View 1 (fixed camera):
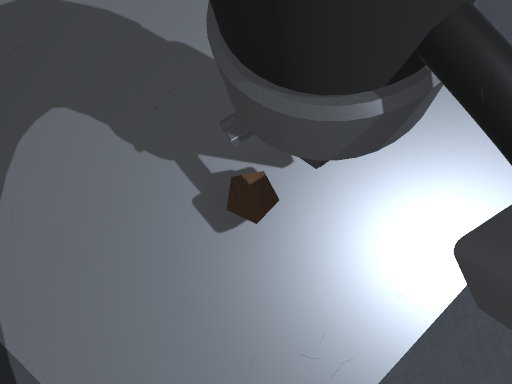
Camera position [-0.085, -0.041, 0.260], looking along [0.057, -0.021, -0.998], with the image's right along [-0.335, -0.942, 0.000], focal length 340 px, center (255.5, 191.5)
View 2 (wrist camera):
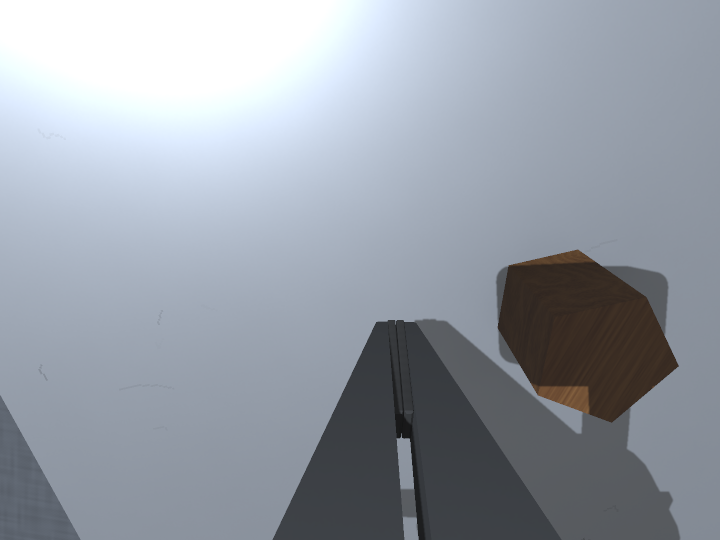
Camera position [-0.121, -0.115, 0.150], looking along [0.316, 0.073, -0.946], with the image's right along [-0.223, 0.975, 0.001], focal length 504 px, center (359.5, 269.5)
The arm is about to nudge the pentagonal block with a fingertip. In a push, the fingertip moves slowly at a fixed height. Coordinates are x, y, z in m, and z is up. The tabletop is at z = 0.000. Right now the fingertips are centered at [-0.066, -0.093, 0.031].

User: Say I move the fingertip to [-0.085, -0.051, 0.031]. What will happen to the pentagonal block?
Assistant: It slides, and turns clockwise by about 25° (seen from above).

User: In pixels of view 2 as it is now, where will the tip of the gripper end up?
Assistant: [573, 300]

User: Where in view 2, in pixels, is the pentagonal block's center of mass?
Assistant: [573, 326]
